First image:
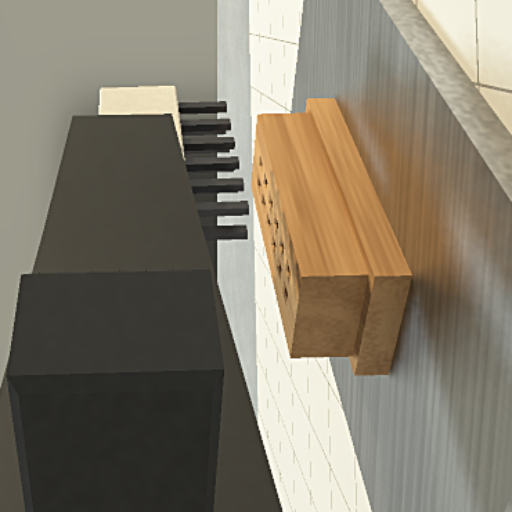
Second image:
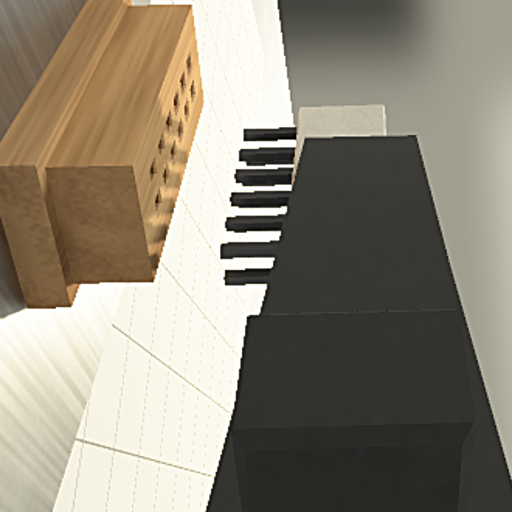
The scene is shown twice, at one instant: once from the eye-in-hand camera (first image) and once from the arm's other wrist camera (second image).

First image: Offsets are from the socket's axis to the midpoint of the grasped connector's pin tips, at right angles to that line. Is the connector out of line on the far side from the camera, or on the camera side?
On the camera side, 9.7 mm.

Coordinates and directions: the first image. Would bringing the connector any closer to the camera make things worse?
Yes

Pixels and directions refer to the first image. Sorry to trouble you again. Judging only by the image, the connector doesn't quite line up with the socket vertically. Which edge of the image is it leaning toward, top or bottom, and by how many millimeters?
Top, 10.2 mm

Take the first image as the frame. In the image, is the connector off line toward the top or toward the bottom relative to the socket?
Toward the top
